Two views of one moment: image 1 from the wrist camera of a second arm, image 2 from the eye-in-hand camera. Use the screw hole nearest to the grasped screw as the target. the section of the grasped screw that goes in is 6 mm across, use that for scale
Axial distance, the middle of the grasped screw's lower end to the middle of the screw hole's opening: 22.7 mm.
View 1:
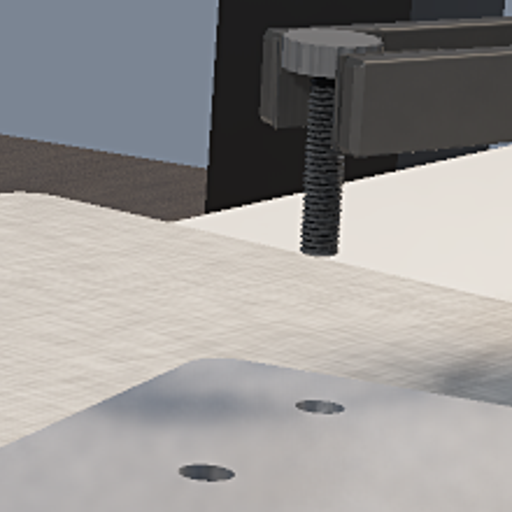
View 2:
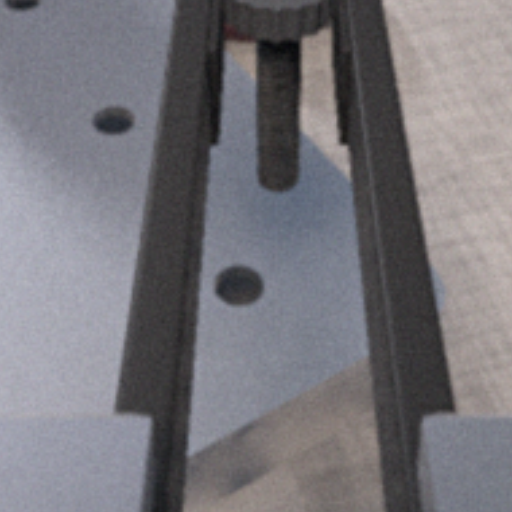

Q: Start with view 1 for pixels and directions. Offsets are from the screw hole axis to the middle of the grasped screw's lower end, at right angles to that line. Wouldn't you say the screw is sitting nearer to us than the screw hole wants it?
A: No

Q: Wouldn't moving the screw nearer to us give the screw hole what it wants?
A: Yes

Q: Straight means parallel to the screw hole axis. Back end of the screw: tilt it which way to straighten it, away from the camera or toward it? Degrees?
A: Away from the camera, 5°
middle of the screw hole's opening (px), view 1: (320, 407)
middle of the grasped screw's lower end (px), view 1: (318, 252)
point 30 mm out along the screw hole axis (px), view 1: (337, 208)
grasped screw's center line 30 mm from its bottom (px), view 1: (332, 49)
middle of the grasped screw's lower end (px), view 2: (278, 178)
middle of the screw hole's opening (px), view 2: (238, 285)
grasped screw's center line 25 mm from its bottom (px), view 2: (278, 24)
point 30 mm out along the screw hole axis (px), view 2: (248, 134)
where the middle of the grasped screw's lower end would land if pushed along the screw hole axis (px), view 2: (268, 289)
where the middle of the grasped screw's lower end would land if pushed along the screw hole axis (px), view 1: (306, 399)

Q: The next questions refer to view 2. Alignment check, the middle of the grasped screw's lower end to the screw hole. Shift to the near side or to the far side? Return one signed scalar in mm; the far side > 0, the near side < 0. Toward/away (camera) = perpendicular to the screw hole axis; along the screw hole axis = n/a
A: 0.4

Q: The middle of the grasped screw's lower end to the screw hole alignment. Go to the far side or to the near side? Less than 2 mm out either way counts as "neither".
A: neither

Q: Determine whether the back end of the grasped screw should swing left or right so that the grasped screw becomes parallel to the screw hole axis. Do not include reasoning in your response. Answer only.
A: right

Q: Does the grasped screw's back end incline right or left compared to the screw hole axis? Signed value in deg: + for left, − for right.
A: 4
